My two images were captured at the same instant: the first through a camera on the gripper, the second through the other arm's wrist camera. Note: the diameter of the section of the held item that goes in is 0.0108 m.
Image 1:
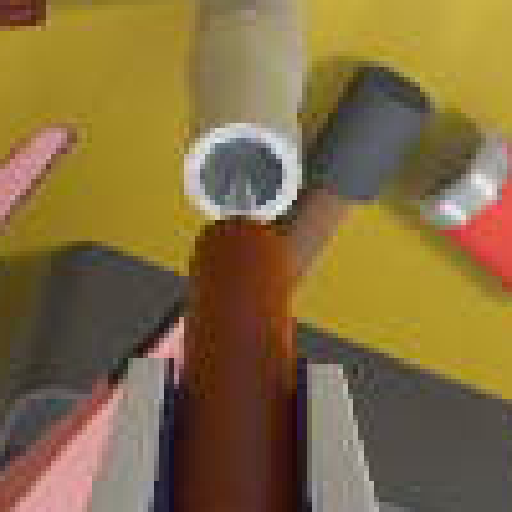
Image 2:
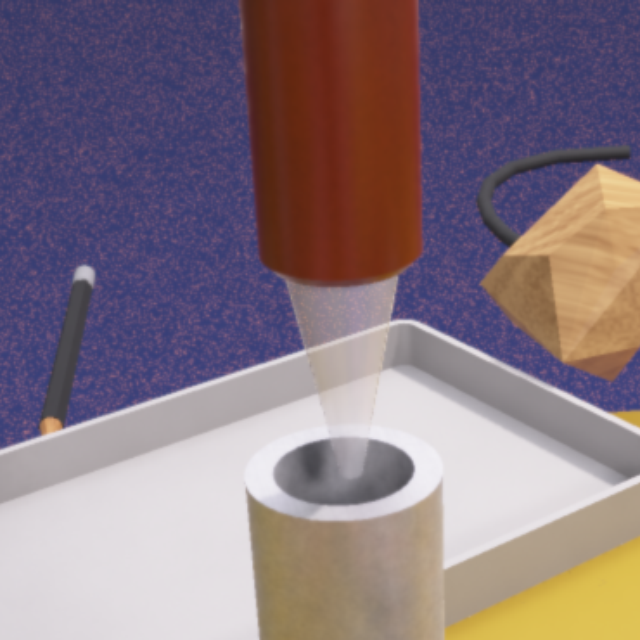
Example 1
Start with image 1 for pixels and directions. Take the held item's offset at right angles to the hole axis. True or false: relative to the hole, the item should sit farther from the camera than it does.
False
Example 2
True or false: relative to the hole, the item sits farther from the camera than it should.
True
